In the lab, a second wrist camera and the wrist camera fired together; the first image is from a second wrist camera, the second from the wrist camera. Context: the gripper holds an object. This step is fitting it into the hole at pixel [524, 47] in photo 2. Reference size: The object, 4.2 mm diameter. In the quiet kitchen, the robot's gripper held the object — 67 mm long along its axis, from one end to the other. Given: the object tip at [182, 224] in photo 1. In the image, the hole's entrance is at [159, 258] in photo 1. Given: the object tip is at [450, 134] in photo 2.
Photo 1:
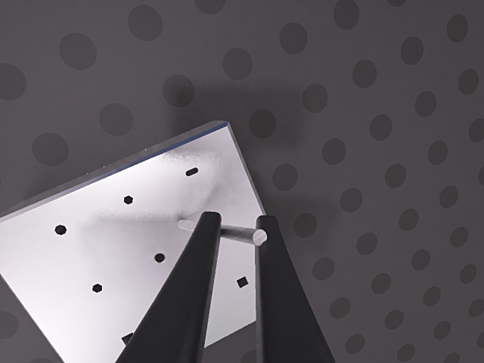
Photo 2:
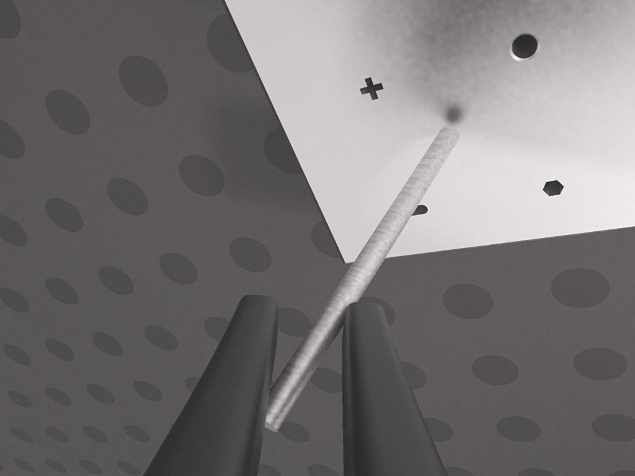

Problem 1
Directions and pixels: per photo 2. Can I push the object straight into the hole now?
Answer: Not yet. Swing the object's tail end 16° right and 15° closer to the camera, pivoting on its leading end. Shift the object 11.1 mm right and 16.9 mm closer to the camera. Then slide it straight in.
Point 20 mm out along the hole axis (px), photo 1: [158, 280]
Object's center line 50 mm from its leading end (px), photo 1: [231, 232]
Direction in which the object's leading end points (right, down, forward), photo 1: [-0.47, 0.07, 0.88]
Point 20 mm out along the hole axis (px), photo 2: [522, 94]
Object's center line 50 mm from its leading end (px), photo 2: [323, 332]
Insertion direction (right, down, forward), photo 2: [0.28, -0.61, 0.74]
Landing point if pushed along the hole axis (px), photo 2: [452, 125]
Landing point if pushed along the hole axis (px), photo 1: [181, 221]
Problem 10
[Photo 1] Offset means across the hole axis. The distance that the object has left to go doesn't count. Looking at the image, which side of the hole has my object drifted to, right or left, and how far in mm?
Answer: Right, 10.2 mm
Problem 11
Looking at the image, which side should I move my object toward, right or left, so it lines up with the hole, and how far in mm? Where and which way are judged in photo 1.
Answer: Left, 10.2 mm
